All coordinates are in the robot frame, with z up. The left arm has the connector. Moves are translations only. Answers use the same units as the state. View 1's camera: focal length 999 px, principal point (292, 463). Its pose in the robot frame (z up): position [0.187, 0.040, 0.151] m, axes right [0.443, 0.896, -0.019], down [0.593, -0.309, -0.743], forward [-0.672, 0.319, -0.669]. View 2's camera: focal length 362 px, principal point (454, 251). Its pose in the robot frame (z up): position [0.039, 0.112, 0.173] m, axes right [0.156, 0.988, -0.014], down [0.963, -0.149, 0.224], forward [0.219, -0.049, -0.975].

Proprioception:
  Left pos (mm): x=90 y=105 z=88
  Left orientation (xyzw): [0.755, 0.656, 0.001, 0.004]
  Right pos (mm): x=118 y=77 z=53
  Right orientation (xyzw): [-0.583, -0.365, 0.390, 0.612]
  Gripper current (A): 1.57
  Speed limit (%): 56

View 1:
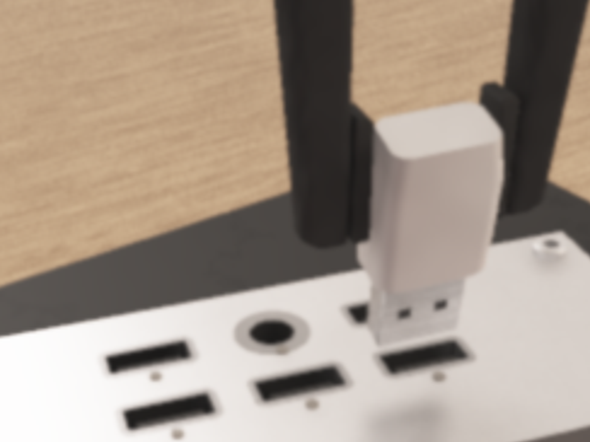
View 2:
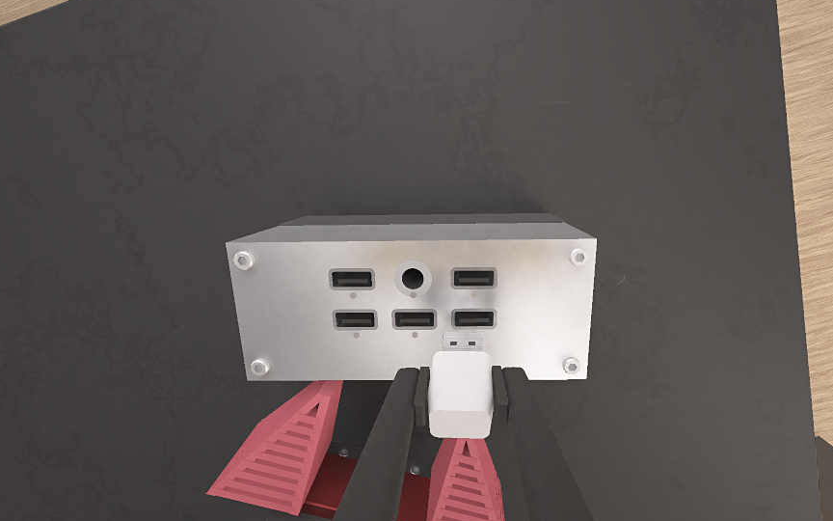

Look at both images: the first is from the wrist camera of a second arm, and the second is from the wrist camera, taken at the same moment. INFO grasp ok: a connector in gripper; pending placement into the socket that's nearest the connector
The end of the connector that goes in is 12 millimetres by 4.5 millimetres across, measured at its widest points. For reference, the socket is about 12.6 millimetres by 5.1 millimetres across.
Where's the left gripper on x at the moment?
90 mm
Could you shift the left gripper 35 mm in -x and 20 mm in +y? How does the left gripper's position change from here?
x=-35 y=20 z=0
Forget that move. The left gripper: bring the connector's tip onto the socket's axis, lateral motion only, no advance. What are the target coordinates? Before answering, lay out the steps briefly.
Now at x=90 y=105 z=88
Move by x=-2 y=4 z=0
x: 90 - 2 = 88
y: 105 + 4 = 109
z: 88 + 0 = 88
=> x=88 y=109 z=88
